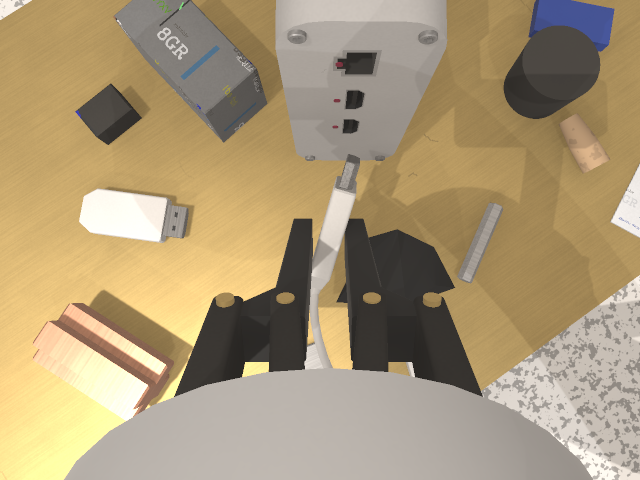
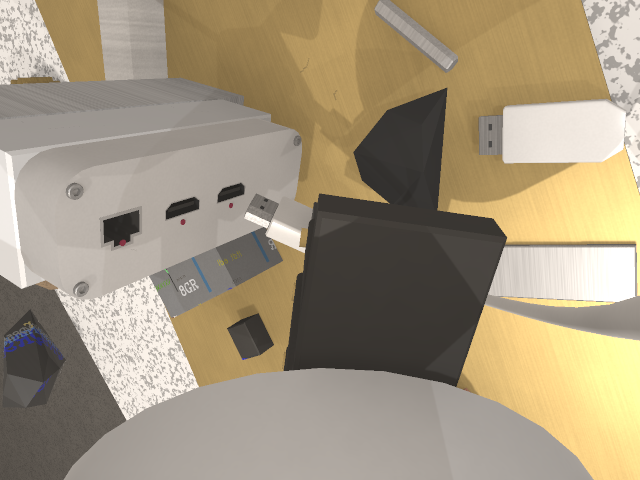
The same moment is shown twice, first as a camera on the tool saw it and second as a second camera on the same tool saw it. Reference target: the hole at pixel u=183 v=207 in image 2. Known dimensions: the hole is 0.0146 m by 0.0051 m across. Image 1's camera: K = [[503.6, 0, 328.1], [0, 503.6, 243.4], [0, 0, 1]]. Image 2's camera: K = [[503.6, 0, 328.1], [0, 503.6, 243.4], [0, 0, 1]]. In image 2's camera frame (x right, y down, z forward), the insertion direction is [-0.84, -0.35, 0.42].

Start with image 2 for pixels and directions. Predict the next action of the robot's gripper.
Swing the held object's rear end 31° nearer to the camera, pivoting on its tip. Move the held object 9.9 mm toward the bottom of the picture and 16.2 mm nearer to the camera. Then push it straight in.
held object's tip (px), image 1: (353, 159)
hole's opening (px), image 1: (354, 100)
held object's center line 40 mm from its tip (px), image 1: (322, 264)
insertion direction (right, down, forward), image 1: [0.00, -0.99, 0.10]
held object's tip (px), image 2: (250, 204)
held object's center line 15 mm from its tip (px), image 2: (289, 221)
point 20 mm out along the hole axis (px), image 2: (228, 227)
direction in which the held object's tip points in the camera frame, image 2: [-0.91, -0.41, -0.11]
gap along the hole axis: 12.9 mm
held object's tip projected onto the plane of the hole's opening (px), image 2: (222, 192)
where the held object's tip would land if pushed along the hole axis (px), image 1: (353, 121)
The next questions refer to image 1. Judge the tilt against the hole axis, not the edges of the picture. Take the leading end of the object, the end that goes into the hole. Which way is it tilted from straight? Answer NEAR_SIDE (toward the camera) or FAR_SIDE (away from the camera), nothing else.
NEAR_SIDE
